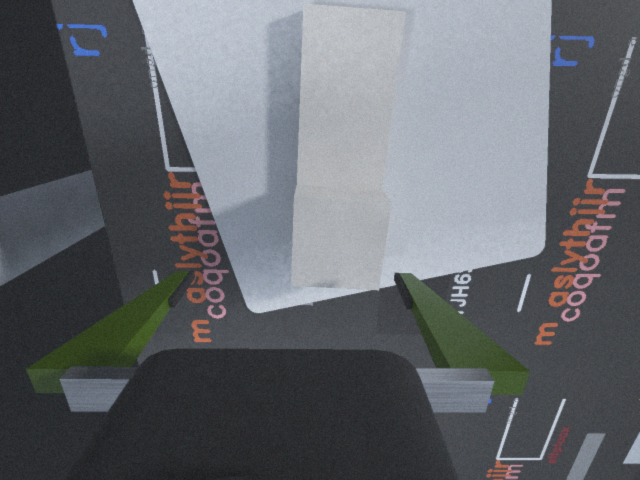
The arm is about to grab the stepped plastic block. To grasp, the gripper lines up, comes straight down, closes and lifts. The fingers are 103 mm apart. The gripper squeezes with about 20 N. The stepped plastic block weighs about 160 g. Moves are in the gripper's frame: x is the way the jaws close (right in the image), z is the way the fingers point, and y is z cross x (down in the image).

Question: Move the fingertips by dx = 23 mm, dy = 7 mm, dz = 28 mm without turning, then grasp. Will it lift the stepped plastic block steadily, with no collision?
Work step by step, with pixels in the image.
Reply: Open fingertips: (250, 262) and (420, 264)
Their height above the table: 33 mm
Way in: clear.
The fingers overlap it by 8 mm from their tips.
Width at the pads: 52 mm
Once gripped, the pads press on it head-on.
Weight: about 160 g
Center of mass: (339, 193), 39 mm horizontally from the middle of where it's gripped
The pads can hold that.
Answer: Yes
